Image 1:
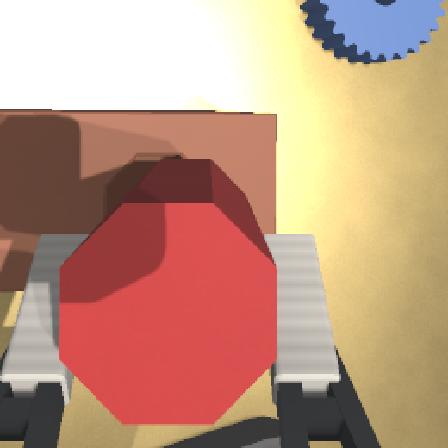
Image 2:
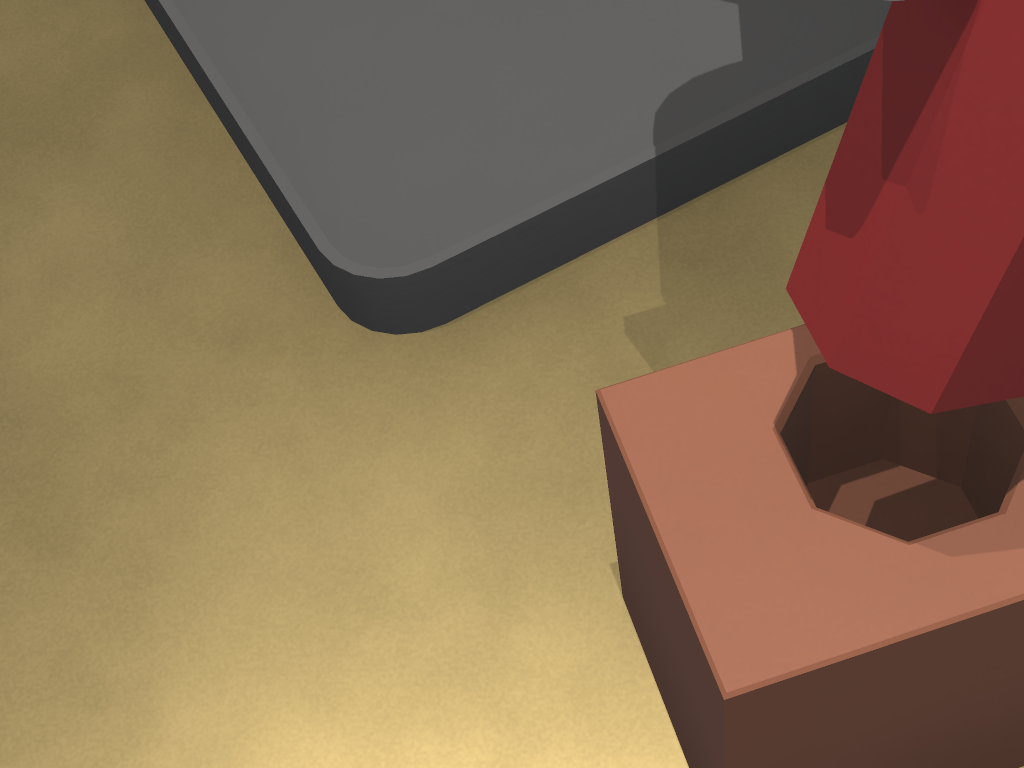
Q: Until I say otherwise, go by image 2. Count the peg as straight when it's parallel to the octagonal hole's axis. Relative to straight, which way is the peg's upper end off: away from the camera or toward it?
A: Its upper end is off away from the camera.
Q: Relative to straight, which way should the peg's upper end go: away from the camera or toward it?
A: Its upper end should go toward the camera.
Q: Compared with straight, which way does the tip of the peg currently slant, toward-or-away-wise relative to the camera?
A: Toward the camera
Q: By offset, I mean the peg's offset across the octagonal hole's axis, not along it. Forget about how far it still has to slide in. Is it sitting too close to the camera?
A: Yes
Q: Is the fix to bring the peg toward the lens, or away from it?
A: Away from the lens, 2.2 mm.
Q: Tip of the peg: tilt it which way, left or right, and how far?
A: 12° to the right
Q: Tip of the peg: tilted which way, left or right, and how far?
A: 12° to the left
